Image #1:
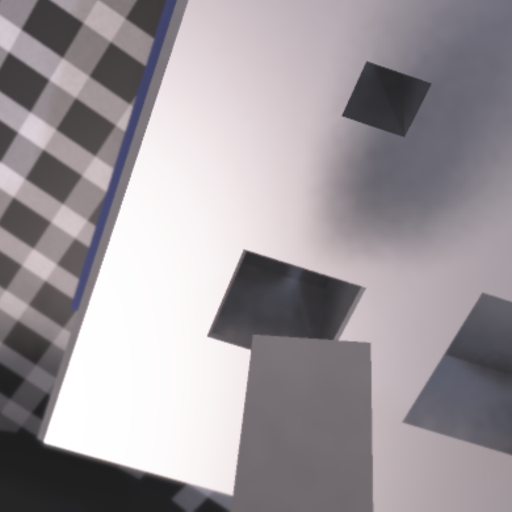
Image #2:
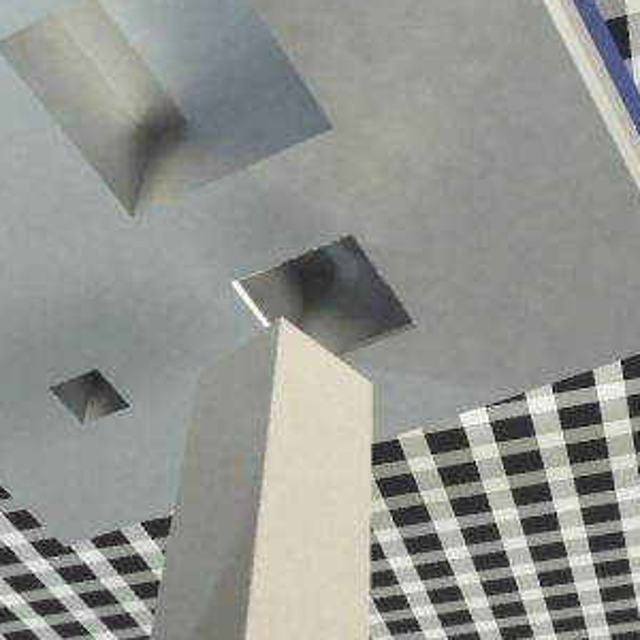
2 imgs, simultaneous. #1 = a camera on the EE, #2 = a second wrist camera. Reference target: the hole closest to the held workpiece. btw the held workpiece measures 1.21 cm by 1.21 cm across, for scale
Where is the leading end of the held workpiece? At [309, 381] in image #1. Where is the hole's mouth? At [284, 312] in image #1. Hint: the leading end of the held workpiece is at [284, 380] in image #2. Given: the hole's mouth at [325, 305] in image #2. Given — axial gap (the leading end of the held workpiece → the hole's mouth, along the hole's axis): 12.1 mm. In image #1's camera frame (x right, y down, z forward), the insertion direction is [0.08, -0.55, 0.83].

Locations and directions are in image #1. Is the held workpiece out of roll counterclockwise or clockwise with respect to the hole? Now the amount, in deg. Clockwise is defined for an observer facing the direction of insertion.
counterclockwise, 17°

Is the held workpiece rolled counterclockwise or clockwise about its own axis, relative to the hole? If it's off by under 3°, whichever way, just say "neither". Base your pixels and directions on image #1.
counterclockwise

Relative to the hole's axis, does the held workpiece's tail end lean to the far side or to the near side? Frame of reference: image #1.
near side

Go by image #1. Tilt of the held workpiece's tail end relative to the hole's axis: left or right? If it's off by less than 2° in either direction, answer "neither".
neither

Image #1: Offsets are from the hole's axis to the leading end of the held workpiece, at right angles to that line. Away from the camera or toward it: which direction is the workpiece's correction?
Away from the camera.

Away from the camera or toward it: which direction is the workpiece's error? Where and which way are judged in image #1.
Toward the camera.
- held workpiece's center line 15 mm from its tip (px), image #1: [302, 497]
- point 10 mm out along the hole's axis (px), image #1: [277, 376]
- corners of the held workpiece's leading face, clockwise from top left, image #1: [252, 334], [370, 342], [362, 425], [250, 418]
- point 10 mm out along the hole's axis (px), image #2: [324, 373]
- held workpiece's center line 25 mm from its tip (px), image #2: [260, 614]
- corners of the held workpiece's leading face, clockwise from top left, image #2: [198, 376], [281, 316], [372, 383], [287, 438]
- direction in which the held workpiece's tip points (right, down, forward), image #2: [0.11, -0.56, 0.82]
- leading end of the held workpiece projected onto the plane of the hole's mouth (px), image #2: [289, 297]
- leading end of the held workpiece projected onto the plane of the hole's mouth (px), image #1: [315, 302]

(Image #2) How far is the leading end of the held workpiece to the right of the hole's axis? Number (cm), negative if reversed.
-0.4

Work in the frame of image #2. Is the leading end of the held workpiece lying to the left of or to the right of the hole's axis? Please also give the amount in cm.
left, 0.4 cm
